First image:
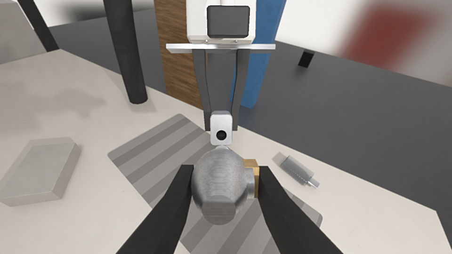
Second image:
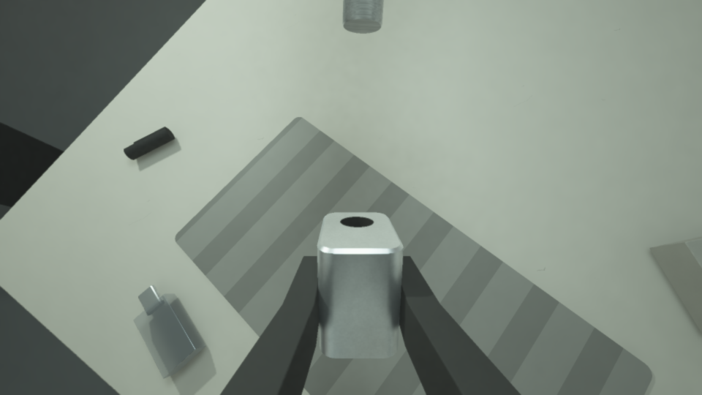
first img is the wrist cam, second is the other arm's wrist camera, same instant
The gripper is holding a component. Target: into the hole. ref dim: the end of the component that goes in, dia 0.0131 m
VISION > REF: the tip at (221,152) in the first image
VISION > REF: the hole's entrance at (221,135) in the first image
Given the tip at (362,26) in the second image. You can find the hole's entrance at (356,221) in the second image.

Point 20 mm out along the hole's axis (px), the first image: (221,139)
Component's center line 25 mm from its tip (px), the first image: (221,164)
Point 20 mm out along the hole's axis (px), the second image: (357,171)
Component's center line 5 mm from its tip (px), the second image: (362,9)
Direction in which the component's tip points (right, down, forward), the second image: [-0.04, 0.97, 0.23]
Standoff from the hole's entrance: 68.6 mm
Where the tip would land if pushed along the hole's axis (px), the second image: (359,223)
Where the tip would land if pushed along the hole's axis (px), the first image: (220,133)
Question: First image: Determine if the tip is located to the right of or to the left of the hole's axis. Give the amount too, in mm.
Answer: 0.9 mm left
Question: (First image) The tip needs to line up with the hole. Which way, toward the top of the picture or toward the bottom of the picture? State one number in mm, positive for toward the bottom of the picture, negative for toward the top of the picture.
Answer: 2.6
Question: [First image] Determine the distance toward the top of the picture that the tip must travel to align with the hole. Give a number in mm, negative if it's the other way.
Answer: -2.6
